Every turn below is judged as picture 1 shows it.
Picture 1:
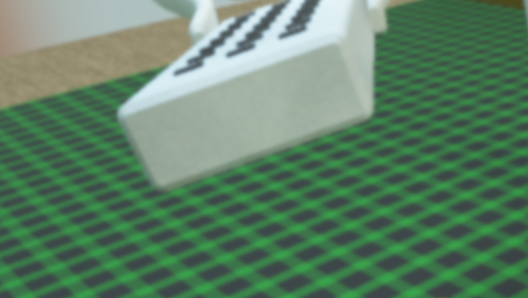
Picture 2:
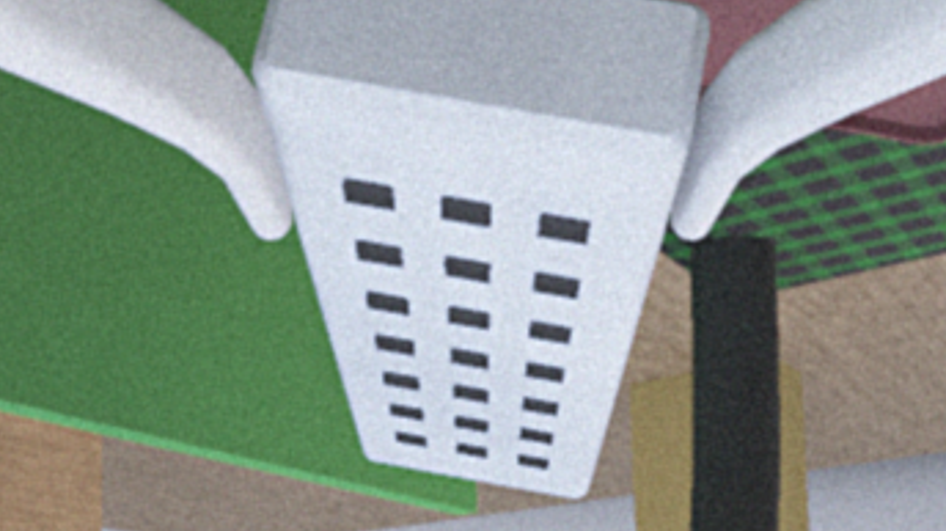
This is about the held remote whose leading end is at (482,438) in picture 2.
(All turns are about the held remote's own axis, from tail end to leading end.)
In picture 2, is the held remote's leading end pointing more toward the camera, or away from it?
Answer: Away
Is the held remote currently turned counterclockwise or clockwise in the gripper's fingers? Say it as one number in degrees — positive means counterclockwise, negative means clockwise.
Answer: 11.0
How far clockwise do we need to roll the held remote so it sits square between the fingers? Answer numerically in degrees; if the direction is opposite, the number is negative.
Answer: 11.0
